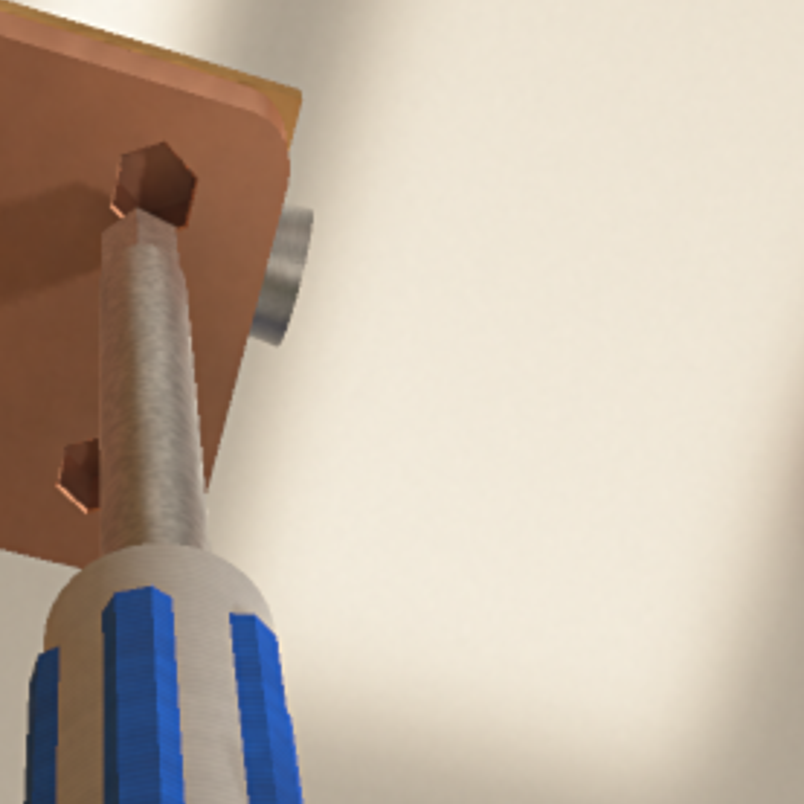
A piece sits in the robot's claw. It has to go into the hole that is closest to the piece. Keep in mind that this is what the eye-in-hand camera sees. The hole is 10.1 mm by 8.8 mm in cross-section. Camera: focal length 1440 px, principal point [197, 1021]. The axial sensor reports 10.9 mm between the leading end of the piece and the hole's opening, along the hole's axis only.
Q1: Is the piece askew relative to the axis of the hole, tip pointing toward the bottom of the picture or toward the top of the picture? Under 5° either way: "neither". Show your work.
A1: Tip at [140, 250]
50 mm back along its center line: [152, 489]
If it were straight, that would be at [117, 414]
The difference has a component of 76.8 px toward the bottom of the picture
At about 11.18 px/mm, that's 76.8 / 11.18 = 6.9 mm
Its tail end leans asin(6.9 / 50) = 8° that way, so its tip points toward the top of the picture
Answer: up
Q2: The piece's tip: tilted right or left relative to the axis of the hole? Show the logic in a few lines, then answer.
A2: Tip at [140, 250]
50 mm back along its center line: [152, 489]
If it were straight, that would be at [117, 414]
The difference has a component of 32.0 px right
At about 11.15 px/mm, that's 32.0 / 11.15 = 2.9 mm
Its tail end leans asin(2.9 / 50) = 3° that way, so its tip points left
Answer: left
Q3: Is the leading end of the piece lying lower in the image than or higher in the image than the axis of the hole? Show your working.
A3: Tip at [140, 250], hole at [154, 192]
Gap along the axis ≈ 10.9 mm
Pushed straight in, it lands at [144, 224]
Its miss has a component of 31.5 px toward the bottom of the picture
Scale that way ≈ 9.46 px/mm
Offset = 31.5 / 9.46 = 3.3 mm
Answer: lower
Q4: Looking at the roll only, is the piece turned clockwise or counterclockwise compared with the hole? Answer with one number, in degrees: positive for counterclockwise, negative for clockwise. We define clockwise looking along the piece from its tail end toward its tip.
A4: 18
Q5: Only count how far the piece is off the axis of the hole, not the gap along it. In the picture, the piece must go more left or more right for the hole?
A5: More right
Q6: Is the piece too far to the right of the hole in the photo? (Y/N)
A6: N
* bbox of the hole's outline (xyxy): [114, 146, 194, 237]
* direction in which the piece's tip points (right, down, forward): [-0.05, -0.77, 0.63]
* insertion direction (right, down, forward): [0.01, -0.68, 0.73]
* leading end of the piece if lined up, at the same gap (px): [150, 217]
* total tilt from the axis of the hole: 9°
